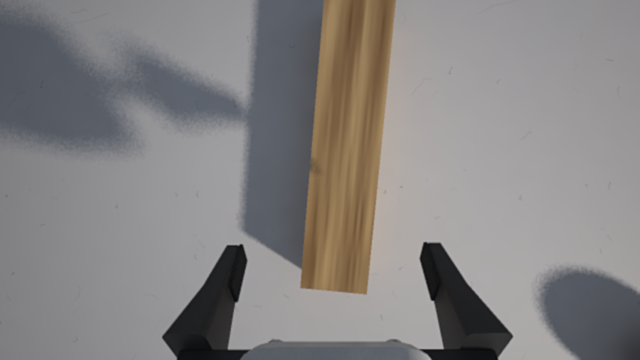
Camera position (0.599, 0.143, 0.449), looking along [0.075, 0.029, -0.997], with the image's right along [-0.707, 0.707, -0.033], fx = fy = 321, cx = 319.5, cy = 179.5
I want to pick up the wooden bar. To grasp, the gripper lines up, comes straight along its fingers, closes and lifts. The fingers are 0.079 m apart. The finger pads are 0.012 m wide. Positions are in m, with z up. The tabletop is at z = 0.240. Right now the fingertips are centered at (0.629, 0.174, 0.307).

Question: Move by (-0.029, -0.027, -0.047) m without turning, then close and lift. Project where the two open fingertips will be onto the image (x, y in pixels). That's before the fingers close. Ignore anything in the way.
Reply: (267, 162) and (402, 159)

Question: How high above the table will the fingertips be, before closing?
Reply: 0.020 m

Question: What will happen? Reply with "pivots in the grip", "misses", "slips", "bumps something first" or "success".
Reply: success

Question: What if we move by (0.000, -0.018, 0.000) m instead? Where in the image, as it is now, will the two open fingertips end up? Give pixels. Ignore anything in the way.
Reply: (217, 224) and (393, 221)

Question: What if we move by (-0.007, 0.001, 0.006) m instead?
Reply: (254, 246) and (438, 244)
